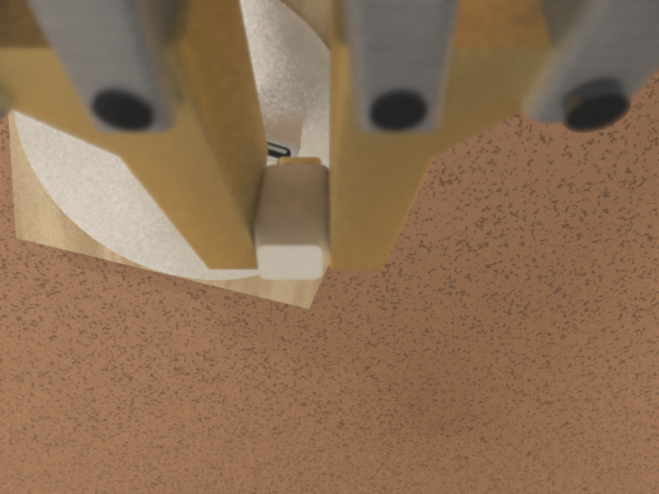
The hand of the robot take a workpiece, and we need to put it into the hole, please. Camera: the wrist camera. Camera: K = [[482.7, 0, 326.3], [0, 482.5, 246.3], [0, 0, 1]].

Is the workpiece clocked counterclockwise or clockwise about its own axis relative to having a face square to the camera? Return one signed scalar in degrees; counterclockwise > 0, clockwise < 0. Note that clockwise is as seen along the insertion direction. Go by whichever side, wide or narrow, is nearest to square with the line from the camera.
7
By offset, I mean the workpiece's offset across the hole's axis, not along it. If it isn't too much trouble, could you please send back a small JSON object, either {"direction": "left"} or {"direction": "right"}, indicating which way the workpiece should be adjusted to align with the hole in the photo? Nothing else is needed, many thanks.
{"direction": "left"}
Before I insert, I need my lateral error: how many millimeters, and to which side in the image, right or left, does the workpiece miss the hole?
5.9 mm, right
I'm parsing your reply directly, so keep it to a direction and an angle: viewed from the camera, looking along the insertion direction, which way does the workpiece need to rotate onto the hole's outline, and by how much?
clockwise 19°
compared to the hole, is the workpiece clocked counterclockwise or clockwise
counterclockwise
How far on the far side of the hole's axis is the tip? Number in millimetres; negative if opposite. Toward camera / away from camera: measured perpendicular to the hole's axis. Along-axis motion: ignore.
-1.9
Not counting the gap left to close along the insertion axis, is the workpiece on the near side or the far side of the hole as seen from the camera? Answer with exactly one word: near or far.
near
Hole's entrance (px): (269, 149)
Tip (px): (299, 162)
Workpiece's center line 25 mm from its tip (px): (291, 244)
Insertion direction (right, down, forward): [0.00, -0.61, 0.79]
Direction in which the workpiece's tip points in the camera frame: [0.00, -0.61, 0.79]
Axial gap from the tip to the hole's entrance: 7.0 mm
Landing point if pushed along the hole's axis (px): (301, 145)
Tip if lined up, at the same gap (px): (266, 166)
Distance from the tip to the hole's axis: 6.3 mm
